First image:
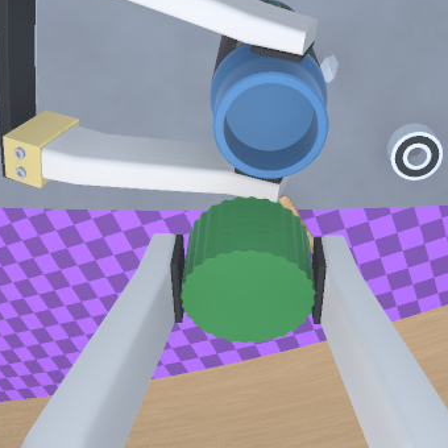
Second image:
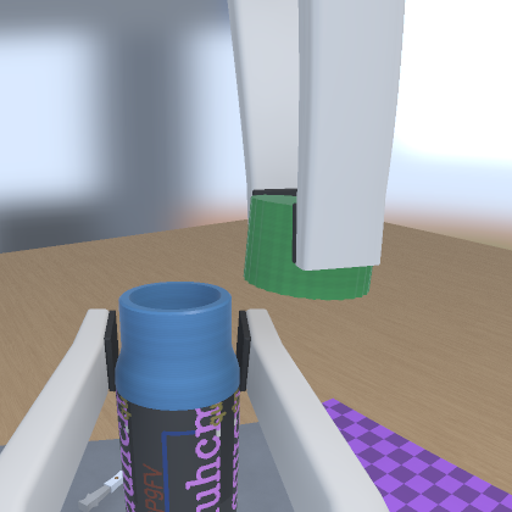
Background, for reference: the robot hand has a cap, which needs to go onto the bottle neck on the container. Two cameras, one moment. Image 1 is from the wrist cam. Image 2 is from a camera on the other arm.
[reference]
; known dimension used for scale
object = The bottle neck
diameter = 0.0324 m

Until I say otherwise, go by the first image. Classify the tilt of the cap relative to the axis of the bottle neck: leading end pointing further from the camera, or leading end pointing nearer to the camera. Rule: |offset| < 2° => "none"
nearer
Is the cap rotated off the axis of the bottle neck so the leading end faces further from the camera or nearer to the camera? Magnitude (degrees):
nearer, 5.7°
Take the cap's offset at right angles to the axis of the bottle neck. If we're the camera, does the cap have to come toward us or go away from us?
toward us
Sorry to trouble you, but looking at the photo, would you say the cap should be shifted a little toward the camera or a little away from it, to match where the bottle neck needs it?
toward
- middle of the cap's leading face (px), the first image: x=248, y=245
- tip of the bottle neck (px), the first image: x=270, y=128
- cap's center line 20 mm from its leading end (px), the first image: x=248, y=292
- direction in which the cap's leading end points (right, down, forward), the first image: [0.00, -0.49, 0.87]
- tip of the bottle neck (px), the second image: x=175, y=295
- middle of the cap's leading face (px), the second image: x=306, y=282
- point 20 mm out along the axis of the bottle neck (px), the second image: x=173, y=226
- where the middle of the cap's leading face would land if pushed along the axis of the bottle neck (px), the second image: x=306, y=291
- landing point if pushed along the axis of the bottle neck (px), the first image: x=248, y=240
